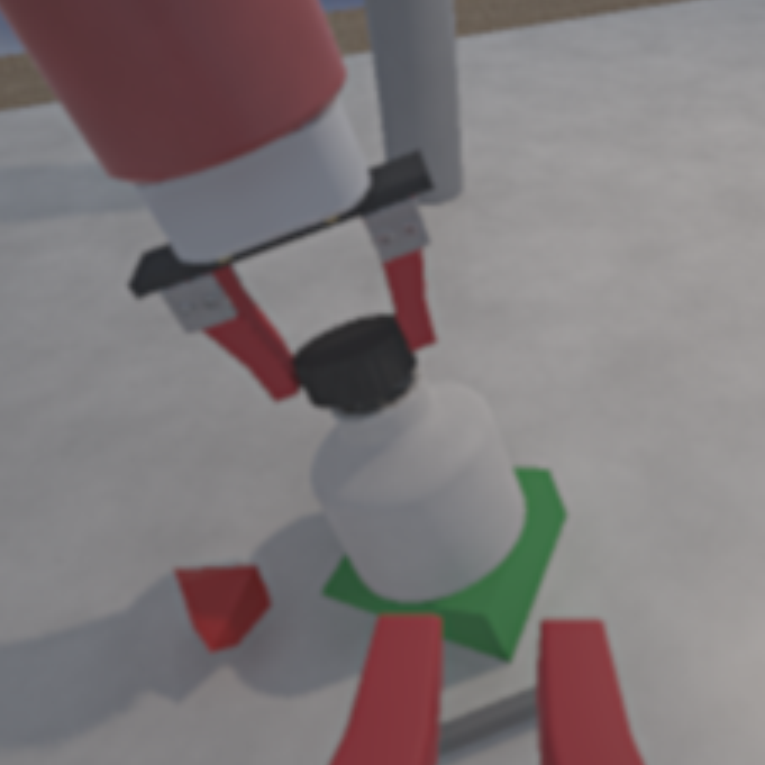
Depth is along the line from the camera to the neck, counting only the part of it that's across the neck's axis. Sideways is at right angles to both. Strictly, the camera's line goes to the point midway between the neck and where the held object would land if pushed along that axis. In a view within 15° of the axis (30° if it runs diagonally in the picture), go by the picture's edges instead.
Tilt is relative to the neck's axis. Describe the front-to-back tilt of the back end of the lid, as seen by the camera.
Leaning away from the camera
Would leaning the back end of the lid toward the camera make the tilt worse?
No
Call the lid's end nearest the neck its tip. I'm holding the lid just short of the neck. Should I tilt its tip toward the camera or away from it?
Away from the camera.
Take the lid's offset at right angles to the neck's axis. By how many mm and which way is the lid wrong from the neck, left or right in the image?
2.4 mm left
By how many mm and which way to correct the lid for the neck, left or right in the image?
2.4 mm right
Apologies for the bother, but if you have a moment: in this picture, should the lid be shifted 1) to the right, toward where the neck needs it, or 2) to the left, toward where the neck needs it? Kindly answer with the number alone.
1
